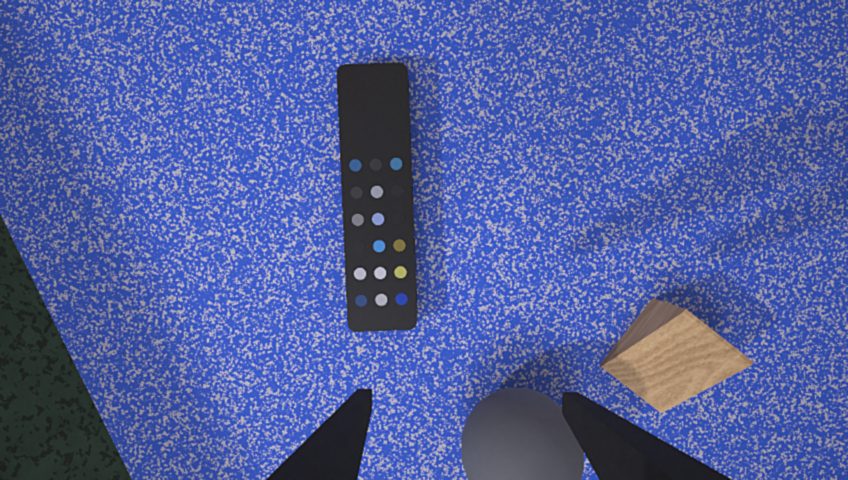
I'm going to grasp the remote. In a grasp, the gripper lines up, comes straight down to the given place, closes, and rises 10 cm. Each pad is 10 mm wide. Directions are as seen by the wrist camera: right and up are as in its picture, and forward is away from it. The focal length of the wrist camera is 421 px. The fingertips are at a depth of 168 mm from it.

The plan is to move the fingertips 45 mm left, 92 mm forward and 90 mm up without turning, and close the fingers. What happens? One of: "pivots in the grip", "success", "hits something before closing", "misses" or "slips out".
success

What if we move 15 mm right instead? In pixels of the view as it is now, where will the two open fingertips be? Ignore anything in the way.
[408, 399] and [598, 402]

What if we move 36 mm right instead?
[462, 399] and [652, 402]

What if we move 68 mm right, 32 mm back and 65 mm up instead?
[570, 234] and [804, 238]

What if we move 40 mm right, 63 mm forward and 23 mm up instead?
[459, 313] and [597, 315]
